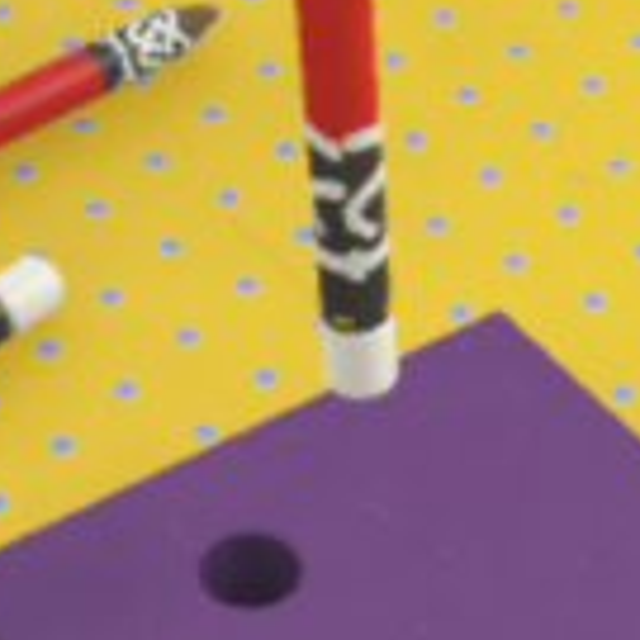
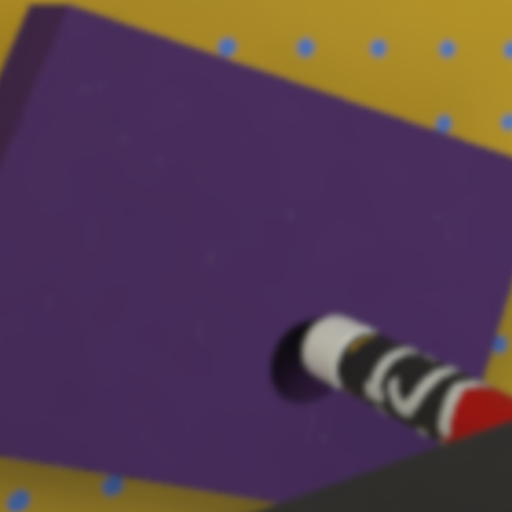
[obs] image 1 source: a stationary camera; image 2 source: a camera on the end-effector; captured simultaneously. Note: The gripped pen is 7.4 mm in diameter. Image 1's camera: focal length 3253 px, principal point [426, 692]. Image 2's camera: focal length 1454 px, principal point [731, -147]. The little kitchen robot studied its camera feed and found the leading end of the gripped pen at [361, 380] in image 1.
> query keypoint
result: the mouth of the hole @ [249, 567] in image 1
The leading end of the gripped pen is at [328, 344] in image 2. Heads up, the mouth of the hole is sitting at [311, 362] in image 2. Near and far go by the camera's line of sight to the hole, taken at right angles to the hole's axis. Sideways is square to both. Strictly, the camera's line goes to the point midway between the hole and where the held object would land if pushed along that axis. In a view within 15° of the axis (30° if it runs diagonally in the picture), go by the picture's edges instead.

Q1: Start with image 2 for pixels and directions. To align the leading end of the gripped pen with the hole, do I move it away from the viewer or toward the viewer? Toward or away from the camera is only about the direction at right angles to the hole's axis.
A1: Away
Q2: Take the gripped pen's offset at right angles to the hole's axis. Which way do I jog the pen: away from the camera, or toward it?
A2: away
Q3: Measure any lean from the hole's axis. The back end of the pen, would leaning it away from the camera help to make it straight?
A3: No
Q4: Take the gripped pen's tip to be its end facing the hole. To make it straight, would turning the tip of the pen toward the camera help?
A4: No
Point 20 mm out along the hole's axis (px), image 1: [248, 437]
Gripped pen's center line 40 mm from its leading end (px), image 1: [339, 76]
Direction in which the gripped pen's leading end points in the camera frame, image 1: [0.04, 0.66, 0.75]
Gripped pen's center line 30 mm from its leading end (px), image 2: [452, 407]
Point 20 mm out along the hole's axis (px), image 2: [372, 391]
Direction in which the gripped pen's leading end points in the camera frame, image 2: [-0.66, 0.02, 0.75]
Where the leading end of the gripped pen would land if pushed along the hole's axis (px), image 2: [251, 311]
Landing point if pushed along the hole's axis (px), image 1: [355, 552]
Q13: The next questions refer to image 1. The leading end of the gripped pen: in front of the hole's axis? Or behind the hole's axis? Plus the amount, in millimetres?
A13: Behind, 2.6 mm
